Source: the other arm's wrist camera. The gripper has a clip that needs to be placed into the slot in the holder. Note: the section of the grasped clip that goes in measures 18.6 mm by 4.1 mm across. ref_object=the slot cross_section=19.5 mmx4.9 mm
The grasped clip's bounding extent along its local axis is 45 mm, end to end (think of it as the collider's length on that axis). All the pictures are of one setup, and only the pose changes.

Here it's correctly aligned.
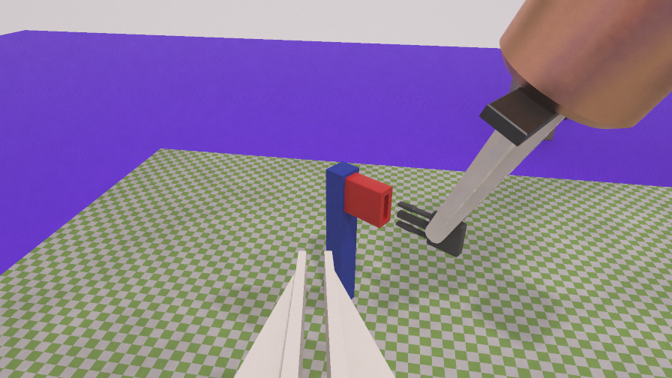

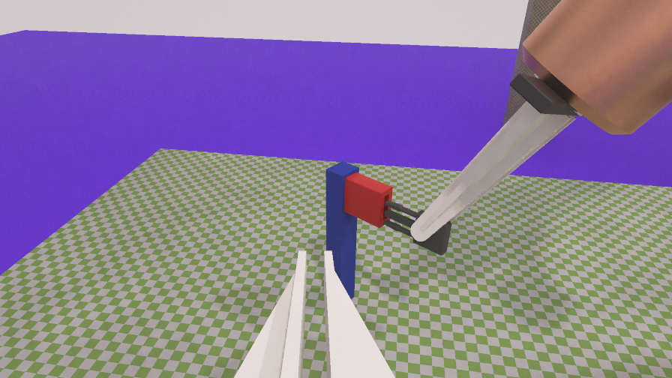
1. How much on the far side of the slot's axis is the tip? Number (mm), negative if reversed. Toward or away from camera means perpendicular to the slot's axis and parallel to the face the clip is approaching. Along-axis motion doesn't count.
1
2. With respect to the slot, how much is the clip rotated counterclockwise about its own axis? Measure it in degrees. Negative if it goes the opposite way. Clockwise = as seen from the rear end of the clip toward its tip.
-2
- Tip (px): (385, 212)
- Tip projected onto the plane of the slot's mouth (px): (384, 211)

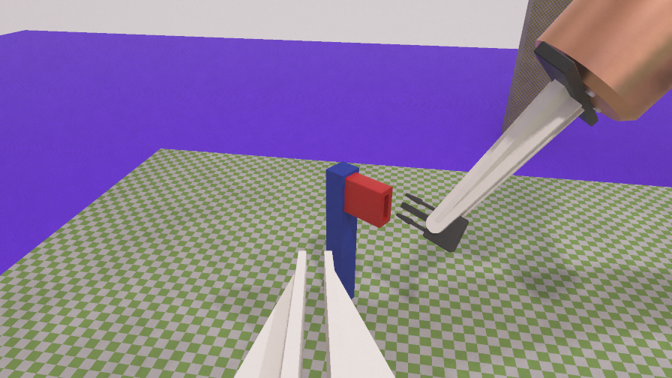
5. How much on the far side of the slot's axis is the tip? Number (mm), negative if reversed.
9
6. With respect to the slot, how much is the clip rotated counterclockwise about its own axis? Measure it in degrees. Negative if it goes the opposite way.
-28
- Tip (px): (402, 204)
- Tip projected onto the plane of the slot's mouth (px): (395, 201)

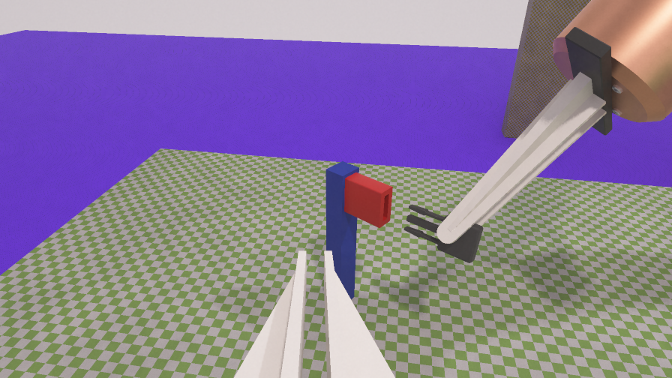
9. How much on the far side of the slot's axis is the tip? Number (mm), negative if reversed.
-7
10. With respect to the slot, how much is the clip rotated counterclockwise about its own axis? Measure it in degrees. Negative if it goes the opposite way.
-12
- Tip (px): (407, 217)
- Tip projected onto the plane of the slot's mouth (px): (381, 205)

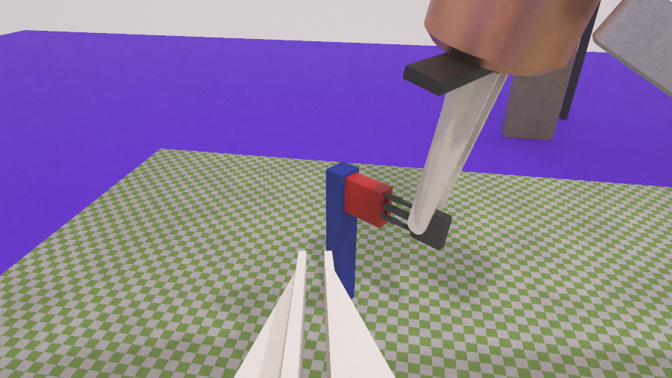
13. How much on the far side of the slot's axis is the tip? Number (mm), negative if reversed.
-4
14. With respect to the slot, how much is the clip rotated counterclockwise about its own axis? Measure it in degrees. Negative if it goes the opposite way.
-11
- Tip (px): (384, 205)
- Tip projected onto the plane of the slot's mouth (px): (383, 204)

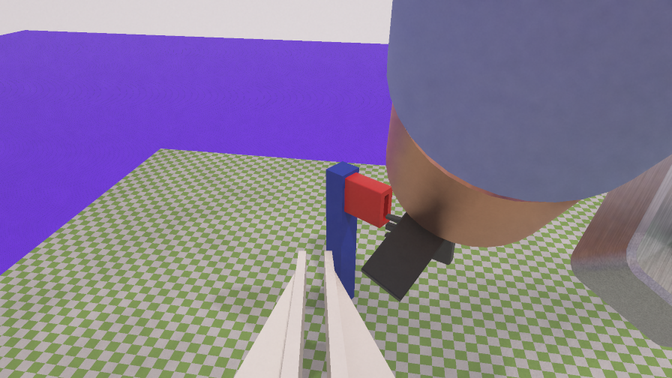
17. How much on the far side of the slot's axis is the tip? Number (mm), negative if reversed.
-1
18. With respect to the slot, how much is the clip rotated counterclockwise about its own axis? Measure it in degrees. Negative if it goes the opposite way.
3
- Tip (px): (386, 225)
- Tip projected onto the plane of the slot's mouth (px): (378, 221)

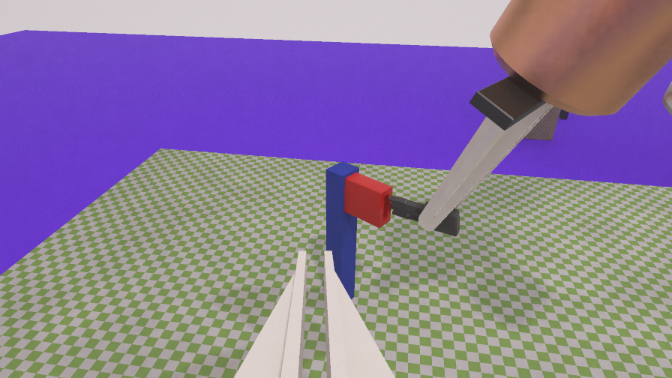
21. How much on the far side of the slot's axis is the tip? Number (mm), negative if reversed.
4
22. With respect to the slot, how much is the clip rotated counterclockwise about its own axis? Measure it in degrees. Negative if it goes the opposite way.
25
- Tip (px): (391, 204)
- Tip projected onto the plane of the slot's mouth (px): (390, 204)
